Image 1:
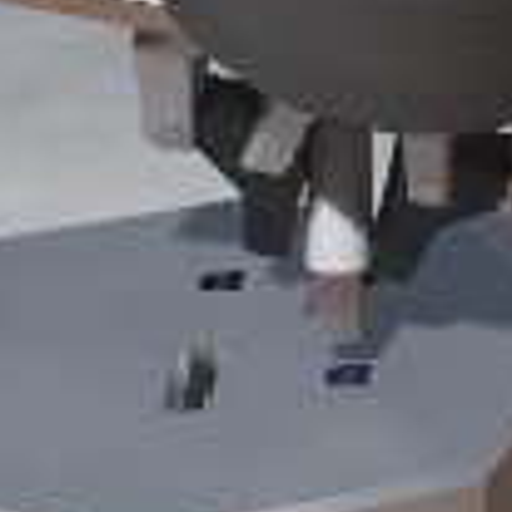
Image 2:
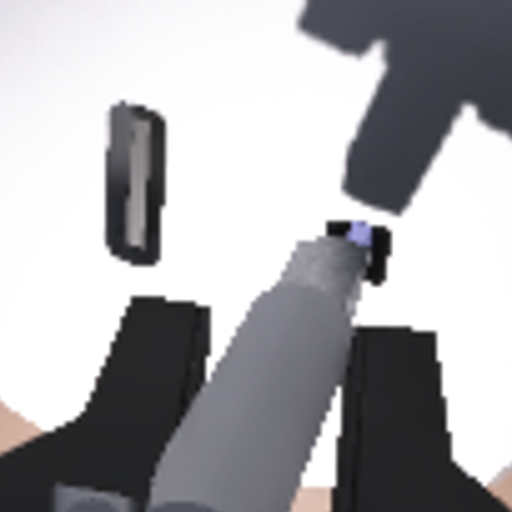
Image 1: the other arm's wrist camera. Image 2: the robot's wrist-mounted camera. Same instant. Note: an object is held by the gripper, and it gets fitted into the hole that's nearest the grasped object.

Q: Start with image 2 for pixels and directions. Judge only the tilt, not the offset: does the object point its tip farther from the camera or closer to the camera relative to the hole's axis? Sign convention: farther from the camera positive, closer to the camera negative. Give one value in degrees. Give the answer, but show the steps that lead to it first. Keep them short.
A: If it were straight, the object would be seen about 39° from end-on
It's seen about 32° from end-on
Its rear end leans 39 - 32 = 7° closer to the camera, so its tip points farther from the camera
=> 7

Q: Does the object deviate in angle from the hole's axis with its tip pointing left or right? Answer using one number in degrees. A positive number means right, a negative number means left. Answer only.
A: -1
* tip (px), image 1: (339,335)
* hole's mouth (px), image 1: (348,375)
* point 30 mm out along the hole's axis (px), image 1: (338,207)
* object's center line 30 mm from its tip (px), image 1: (338,157)
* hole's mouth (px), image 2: (355,250)
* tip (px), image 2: (330,269)
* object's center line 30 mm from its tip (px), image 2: (246,443)
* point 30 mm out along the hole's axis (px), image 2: (265,437)
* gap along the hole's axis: 6.6 mm
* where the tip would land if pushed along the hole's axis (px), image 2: (347,234)
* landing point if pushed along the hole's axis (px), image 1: (341,370)

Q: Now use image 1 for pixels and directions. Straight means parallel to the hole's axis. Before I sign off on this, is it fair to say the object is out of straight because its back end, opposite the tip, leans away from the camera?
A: Yes

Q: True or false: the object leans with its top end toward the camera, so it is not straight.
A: False

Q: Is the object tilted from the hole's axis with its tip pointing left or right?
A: left

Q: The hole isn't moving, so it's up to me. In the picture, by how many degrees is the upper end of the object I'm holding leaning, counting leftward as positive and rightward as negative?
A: -3°

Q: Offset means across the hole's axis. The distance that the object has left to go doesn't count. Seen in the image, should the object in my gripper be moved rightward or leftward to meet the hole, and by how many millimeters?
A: Rightward, 1.0 mm
